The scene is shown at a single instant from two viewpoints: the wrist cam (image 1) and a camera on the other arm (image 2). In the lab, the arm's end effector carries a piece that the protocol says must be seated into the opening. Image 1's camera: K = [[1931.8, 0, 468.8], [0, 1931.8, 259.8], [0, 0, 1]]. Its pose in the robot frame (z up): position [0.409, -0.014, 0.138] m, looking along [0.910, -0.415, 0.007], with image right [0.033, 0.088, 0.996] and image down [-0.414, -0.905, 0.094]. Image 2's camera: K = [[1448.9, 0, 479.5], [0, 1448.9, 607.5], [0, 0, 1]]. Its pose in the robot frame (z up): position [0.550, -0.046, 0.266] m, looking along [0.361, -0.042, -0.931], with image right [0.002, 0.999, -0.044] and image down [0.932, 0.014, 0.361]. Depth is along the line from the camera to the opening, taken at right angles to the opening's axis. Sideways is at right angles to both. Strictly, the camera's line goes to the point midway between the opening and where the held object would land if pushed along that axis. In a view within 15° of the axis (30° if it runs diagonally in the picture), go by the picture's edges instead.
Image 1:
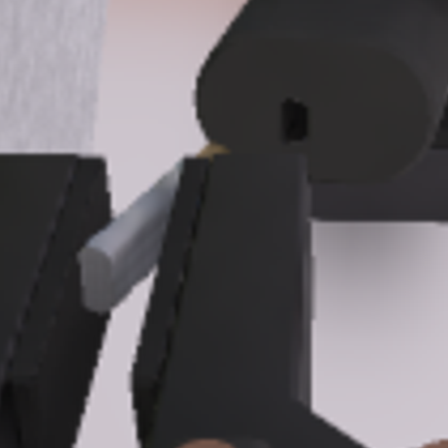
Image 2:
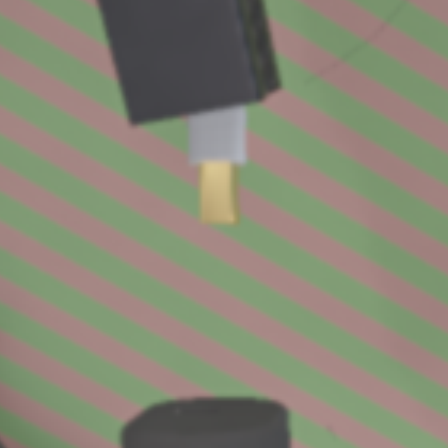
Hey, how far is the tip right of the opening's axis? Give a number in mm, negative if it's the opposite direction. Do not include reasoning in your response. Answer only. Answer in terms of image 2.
3
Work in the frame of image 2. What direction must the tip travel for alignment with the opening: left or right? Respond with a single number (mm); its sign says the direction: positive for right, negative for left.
-3
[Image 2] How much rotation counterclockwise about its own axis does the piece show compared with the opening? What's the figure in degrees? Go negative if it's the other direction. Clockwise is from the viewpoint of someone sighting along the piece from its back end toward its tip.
2.9
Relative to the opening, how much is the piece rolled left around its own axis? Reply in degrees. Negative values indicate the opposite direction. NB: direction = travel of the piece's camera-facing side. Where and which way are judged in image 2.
-2.9
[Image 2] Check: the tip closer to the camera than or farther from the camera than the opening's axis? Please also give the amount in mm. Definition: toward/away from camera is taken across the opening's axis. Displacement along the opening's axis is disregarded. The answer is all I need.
Farther, 3 mm
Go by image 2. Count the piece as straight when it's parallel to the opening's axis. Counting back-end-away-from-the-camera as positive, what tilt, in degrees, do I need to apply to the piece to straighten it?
-8.7 degrees
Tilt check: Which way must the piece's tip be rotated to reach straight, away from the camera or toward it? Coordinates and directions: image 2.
The tip must be rotated 8.7° away from the camera.
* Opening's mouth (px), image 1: [294, 122]
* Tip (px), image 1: [220, 163]
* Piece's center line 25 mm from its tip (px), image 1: [101, 275]
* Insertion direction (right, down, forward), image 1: [0.10, -0.41, 0.91]
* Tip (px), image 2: [218, 223]
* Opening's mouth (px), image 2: [198, 410]
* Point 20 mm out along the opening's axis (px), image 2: [186, 209]
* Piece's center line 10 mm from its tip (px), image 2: [216, 120]
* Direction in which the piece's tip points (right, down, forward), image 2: [0.00, 0.99, 0.15]
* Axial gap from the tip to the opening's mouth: 18 mm
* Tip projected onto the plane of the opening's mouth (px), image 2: [228, 405]
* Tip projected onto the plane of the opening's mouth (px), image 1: [261, 94]
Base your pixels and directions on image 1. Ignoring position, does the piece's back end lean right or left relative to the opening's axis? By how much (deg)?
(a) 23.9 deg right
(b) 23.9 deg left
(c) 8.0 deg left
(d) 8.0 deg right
c
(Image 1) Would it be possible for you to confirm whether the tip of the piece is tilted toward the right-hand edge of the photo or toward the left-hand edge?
It is tilted toward the right-hand edge.
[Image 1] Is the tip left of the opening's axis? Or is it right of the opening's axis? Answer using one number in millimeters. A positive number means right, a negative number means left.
-4
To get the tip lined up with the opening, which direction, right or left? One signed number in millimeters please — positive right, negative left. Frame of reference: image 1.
4
